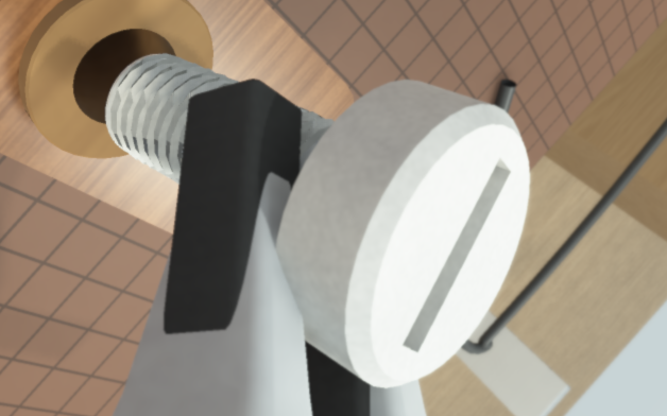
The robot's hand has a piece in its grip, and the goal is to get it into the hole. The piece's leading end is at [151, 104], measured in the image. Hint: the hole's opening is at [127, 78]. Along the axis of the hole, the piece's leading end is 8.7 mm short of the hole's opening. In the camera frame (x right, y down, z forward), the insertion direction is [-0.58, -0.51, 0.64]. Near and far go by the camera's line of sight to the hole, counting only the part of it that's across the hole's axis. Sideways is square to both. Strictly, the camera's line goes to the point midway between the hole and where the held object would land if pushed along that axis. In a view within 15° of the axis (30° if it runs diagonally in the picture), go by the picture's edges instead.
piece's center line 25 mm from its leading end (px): [266, 160]
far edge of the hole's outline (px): [154, 110]
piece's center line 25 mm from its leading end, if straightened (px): [236, 204]
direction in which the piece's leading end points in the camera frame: [-0.73, -0.29, 0.62]
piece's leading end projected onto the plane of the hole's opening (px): [127, 76]
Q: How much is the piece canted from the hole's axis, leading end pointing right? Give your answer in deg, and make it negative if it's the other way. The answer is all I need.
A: -15
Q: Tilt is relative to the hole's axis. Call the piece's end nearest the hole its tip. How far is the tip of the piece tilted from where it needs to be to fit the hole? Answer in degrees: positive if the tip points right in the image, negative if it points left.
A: -15°
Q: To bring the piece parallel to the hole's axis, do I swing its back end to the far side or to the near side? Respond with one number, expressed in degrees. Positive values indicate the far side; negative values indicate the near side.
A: 4
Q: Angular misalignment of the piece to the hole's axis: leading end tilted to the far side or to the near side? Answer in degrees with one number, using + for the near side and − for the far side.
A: -4
